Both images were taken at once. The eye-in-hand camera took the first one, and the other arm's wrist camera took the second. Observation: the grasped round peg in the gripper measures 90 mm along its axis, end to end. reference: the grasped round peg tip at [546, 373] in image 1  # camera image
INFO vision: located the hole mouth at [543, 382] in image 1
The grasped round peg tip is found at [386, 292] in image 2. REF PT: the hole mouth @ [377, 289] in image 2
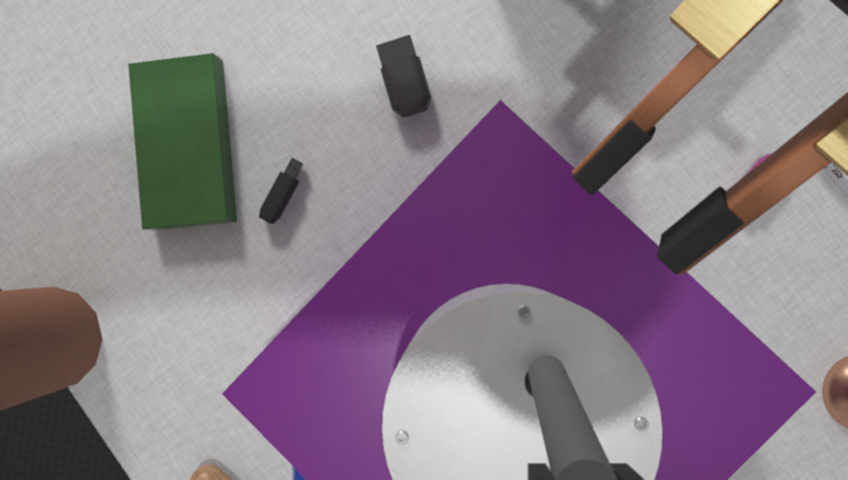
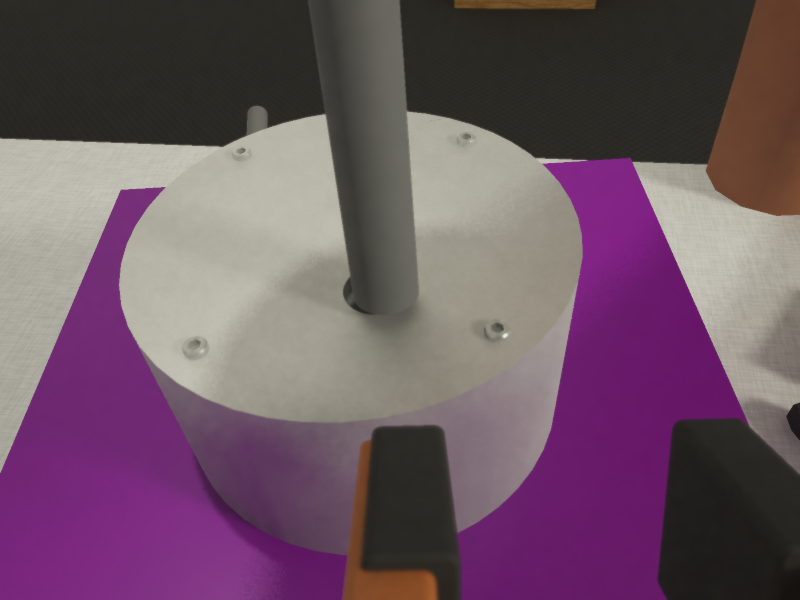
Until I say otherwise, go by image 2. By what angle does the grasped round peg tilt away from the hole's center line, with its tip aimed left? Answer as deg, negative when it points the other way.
-0.2

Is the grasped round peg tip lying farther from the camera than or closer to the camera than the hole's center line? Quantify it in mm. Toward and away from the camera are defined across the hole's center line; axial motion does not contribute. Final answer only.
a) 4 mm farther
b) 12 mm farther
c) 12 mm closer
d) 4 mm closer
d

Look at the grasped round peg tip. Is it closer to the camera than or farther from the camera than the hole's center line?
closer

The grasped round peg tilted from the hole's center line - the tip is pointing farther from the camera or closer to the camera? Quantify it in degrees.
5.1° closer

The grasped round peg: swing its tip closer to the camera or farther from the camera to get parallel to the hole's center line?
farther
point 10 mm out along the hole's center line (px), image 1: [547, 388]
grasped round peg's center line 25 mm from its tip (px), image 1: [554, 394]
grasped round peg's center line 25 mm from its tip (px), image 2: [374, 190]
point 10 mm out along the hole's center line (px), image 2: [373, 255]
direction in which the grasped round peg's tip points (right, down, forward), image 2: [0.07, 0.75, 0.66]
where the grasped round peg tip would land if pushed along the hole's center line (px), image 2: [386, 300]
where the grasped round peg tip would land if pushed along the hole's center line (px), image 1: [545, 371]
